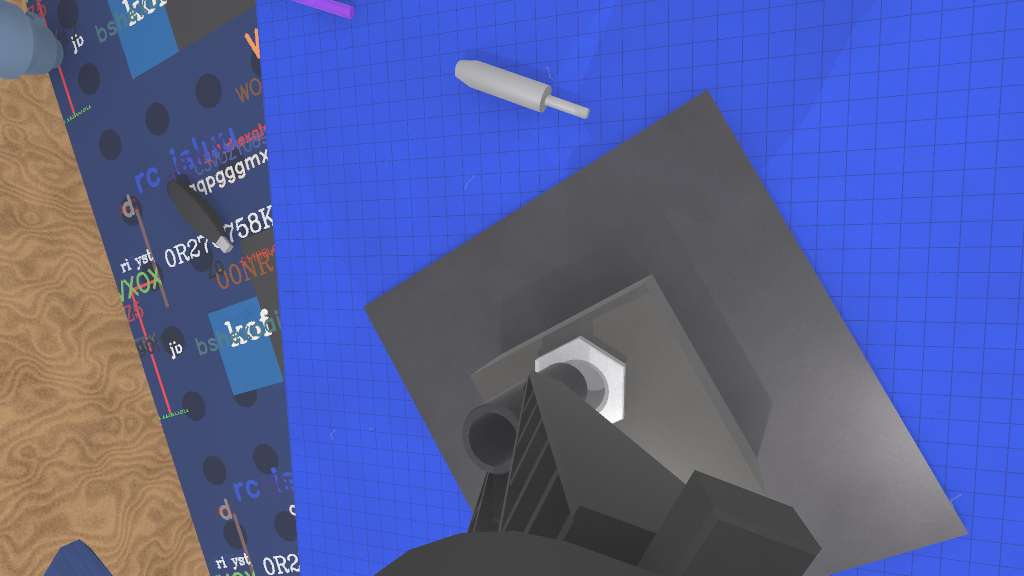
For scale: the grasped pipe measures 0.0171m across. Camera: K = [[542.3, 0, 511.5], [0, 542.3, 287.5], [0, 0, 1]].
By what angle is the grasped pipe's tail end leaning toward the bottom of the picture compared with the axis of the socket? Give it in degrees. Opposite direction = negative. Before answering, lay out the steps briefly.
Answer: Tip at (562, 388)
50 mm back along its center line: (502, 432)
If it were straight, that would be at (516, 446)
The difference has a component of 11.9 px toward the top of the picture
At about 3.89 px/mm, that's 11.9 / 3.89 = 3.1 mm
Its tail end leans asin(3.1 / 50) = 4° that way, so its tip points toward the bottom of the picture
Final answer: -4
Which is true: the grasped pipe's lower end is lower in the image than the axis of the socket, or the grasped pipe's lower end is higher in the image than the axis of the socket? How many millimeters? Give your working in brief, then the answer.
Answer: Tip at (562, 388), socket at (578, 389)
Gap along the axis ≈ 2.1 mm
Pushed straight in, it lands at (563, 386)
Its miss has a component of 1.7 px toward the top of the picture
Scale that way ≈ 2.9 px/mm
Offset = 1.7 / 2.9 = 0.6 mm
Final answer: higher, 0.6 mm
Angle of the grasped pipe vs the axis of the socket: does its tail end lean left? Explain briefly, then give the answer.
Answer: Tip at (562, 388)
50 mm back along its center line: (502, 432)
If it were straight, that would be at (516, 446)
The difference has a component of 14.5 px left
At about 3.88 px/mm, that's 14.5 / 3.88 = 3.7 mm
Its tail end leans asin(3.7 / 50) = 4° that way, so its tip points right
Final answer: yes
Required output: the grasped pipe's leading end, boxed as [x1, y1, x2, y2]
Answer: [538, 362, 587, 413]
